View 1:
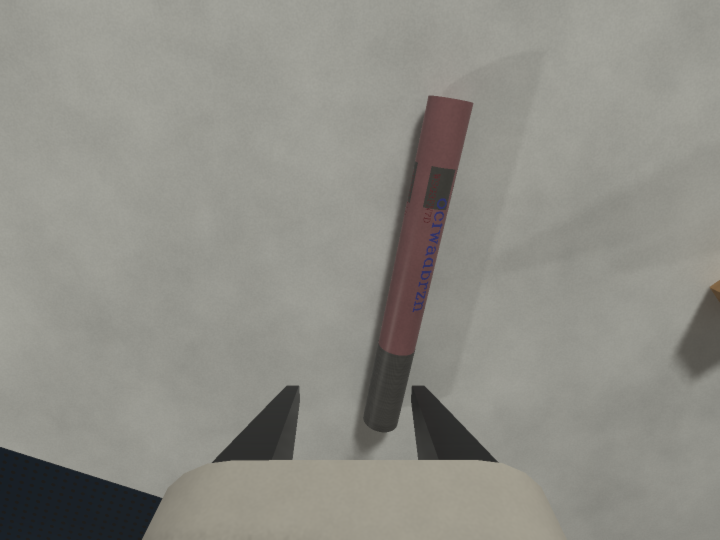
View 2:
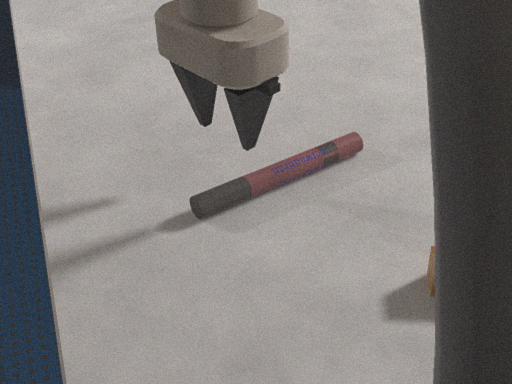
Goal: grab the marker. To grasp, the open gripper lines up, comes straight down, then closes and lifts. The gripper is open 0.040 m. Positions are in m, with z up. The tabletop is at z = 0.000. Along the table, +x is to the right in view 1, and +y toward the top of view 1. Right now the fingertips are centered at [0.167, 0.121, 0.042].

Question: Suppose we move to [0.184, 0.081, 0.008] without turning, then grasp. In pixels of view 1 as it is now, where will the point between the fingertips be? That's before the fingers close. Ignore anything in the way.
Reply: [392, 421]

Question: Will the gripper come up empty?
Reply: No.

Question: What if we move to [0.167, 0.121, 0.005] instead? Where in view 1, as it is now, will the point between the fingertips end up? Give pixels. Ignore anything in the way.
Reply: [355, 340]

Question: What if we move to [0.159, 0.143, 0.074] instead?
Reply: [327, 397]

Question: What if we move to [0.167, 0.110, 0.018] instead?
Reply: [355, 381]

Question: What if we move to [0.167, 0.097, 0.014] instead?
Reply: [355, 400]
